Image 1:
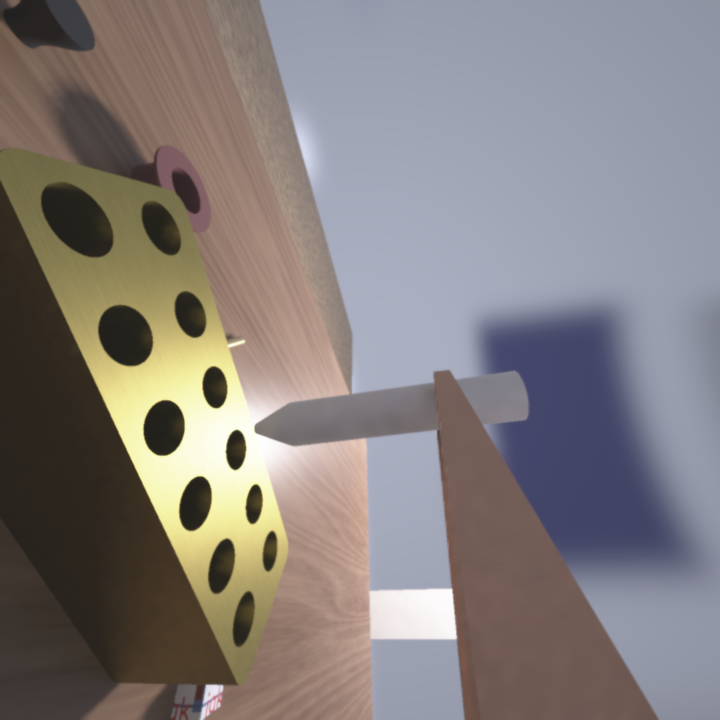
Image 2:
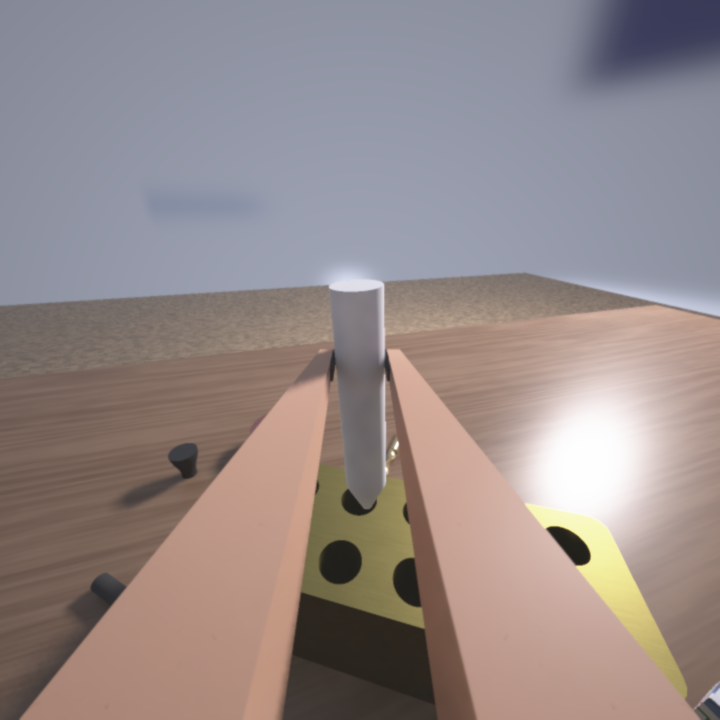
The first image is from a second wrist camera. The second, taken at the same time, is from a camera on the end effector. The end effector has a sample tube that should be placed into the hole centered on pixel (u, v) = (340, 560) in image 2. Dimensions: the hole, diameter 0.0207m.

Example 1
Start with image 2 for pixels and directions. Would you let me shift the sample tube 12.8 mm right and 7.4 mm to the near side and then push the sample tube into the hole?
Not yet. That move goes the wrong way. Swing the sample tube's tail end 3° right, pivoting on its tip. Move the sample tube 12.8 mm left and 7.4 mm to the near side. Then push it straight in.
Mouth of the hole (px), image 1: (166, 427)
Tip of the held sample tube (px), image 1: (256, 428)
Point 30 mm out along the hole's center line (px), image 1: (242, 420)
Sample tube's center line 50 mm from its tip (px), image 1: (379, 413)
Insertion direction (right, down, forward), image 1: [-0.98, 0.12, 0.13]
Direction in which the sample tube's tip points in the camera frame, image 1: [-0.98, 0.15, 0.15]
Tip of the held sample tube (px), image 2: (367, 504)
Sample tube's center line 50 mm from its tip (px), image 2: (362, 414)
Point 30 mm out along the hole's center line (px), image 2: (338, 517)
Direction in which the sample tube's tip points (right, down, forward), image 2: [0.04, 0.90, 0.43]
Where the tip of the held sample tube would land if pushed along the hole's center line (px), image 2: (366, 544)
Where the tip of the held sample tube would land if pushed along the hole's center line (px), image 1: (192, 434)
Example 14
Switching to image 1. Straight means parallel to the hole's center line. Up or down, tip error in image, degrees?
Down 2°
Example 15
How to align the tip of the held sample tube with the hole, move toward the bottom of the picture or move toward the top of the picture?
Up
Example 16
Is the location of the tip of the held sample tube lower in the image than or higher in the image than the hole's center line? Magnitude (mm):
Lower, 3.8 mm
